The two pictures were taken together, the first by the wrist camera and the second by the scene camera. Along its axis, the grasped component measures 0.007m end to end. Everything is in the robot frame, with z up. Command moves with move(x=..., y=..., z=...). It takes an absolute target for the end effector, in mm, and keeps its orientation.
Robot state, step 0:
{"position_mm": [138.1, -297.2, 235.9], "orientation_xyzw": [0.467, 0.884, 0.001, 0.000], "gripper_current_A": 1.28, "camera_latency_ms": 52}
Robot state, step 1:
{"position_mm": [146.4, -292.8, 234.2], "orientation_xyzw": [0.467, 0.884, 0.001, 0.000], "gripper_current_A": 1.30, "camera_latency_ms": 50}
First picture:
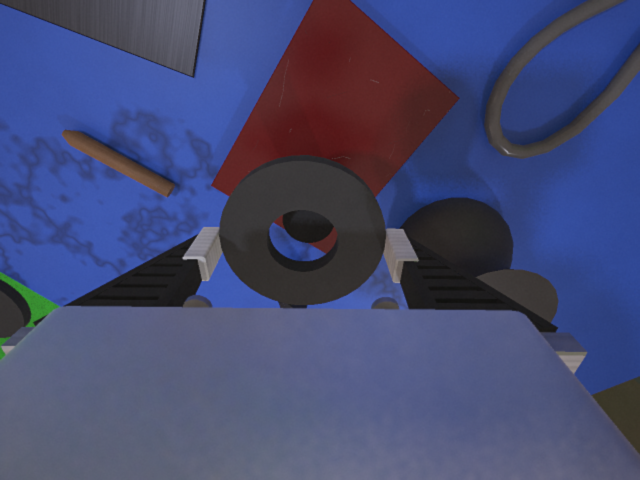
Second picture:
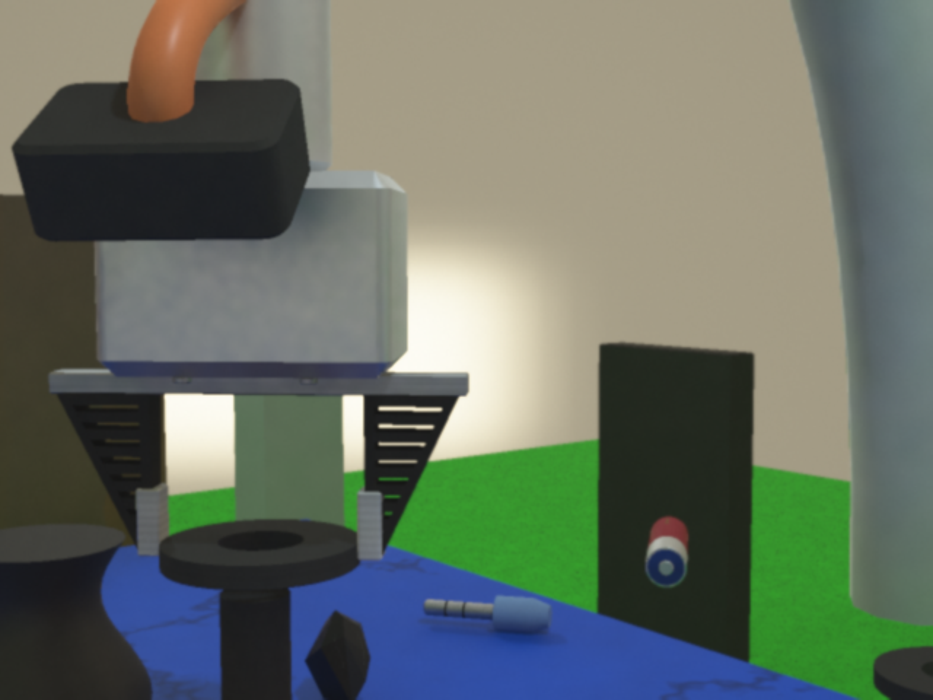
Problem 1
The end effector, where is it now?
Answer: [146.4, -292.8, 234.2]
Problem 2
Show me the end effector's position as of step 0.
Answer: [138.1, -297.2, 235.9]
